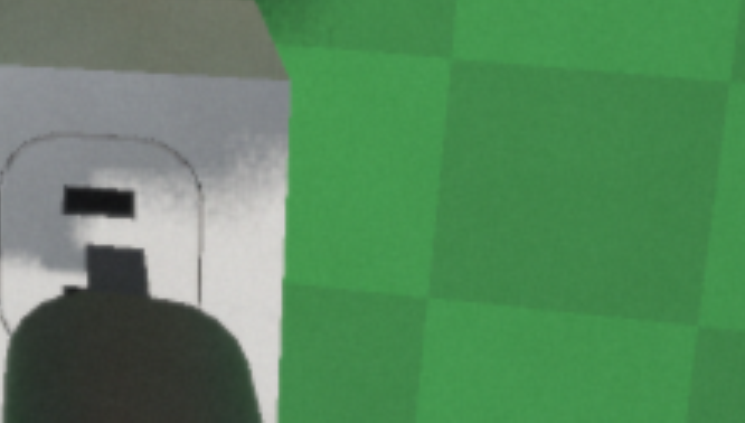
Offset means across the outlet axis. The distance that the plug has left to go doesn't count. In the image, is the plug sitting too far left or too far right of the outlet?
Right
